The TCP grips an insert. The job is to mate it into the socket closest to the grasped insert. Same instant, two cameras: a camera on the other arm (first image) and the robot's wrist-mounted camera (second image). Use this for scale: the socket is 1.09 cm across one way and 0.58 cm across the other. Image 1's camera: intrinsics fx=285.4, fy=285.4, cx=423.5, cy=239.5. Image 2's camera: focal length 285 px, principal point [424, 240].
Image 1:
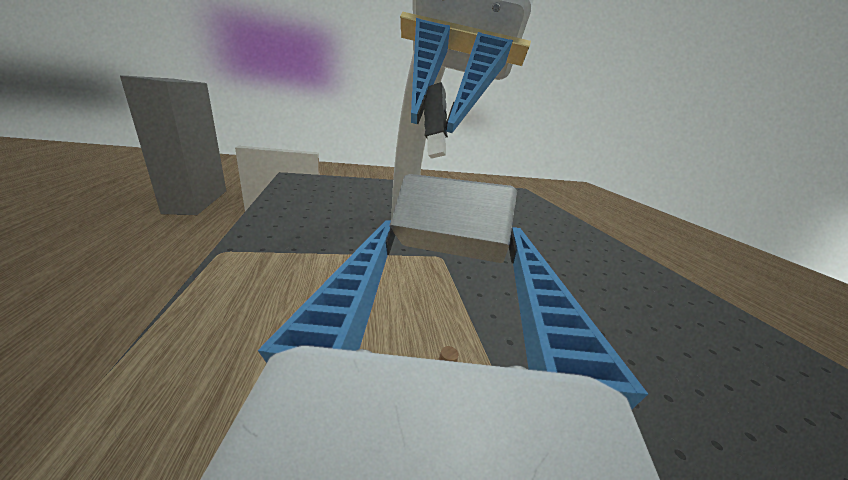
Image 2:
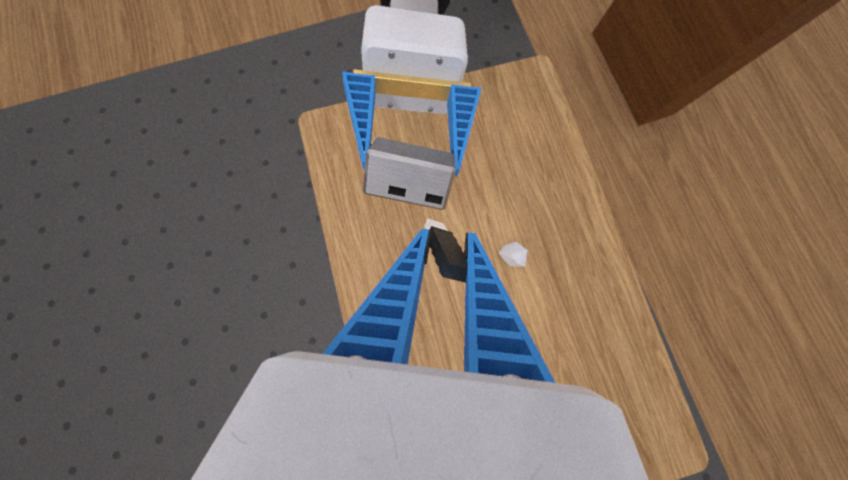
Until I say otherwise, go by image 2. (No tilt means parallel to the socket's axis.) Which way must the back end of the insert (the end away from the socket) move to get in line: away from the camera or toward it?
Away from the camera
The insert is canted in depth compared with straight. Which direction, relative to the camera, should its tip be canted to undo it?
Toward the camera
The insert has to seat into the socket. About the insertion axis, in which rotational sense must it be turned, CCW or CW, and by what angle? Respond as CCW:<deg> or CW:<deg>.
CCW:12
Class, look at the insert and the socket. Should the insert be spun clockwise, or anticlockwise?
anticlockwise
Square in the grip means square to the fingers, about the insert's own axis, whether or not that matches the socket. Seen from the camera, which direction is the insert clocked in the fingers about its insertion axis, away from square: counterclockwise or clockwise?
clockwise
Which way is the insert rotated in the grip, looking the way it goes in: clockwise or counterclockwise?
clockwise
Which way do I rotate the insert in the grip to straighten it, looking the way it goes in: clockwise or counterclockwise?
counterclockwise
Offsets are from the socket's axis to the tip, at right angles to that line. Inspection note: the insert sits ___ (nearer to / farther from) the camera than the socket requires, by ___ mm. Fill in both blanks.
Farther from, 1.9 mm
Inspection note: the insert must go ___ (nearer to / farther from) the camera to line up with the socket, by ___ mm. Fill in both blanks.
Nearer to, 1.9 mm
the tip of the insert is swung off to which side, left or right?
left
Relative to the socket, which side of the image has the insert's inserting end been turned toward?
Left
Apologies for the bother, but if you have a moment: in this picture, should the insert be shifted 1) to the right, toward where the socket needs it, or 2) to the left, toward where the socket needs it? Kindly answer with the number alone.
2
